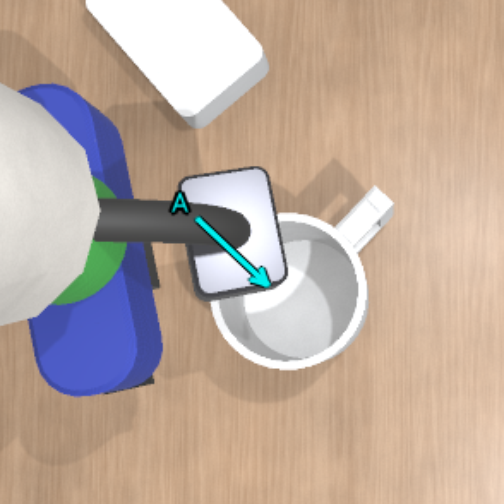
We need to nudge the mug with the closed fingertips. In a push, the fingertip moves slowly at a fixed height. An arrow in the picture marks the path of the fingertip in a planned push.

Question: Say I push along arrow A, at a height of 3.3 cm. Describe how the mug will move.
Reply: It slides, and turns counterclockwise by about 40° (seen from above).
